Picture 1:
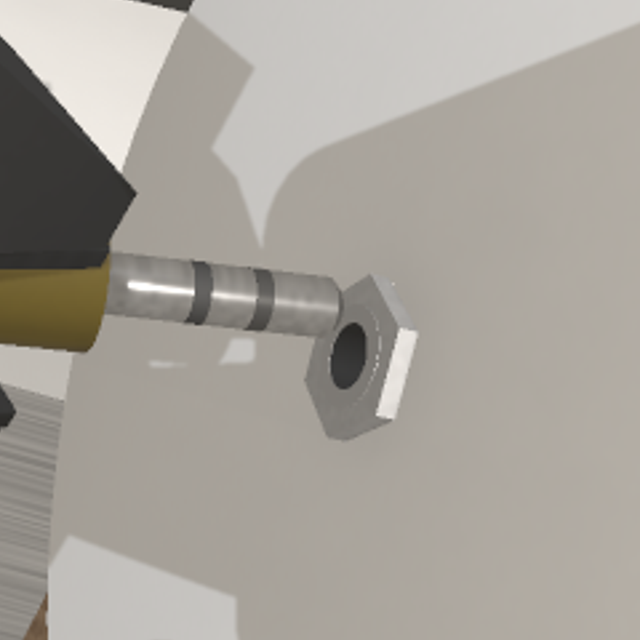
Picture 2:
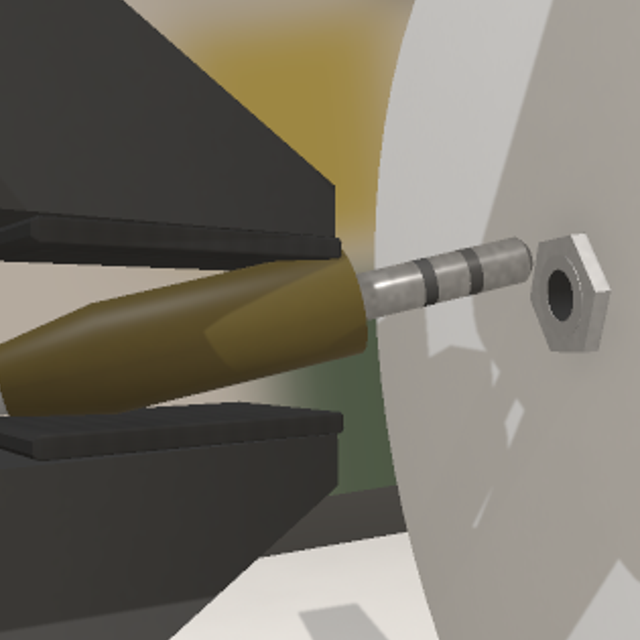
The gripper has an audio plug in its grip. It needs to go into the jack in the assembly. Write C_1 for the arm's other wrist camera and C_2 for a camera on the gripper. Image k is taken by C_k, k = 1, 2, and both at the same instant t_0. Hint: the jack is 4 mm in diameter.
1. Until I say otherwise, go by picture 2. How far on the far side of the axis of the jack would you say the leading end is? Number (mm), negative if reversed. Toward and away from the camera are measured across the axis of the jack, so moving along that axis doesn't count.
-0.1
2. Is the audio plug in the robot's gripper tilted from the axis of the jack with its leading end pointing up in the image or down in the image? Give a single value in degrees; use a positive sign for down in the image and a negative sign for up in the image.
-7
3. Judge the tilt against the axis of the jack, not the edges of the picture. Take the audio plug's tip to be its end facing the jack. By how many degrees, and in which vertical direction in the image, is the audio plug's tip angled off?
7° up
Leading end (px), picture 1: (333, 308)
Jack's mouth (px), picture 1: (348, 356)
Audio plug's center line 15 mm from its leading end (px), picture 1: (73, 278)
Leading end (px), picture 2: (524, 258)
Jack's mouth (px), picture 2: (560, 295)
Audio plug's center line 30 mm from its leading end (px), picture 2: (132, 351)
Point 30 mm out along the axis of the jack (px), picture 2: (165, 340)
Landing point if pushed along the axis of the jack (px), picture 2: (556, 254)
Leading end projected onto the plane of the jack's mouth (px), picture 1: (374, 317)
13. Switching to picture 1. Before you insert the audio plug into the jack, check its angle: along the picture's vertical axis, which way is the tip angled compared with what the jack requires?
Up
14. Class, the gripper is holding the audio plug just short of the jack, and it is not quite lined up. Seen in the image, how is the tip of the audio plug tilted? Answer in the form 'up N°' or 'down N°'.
up 6°
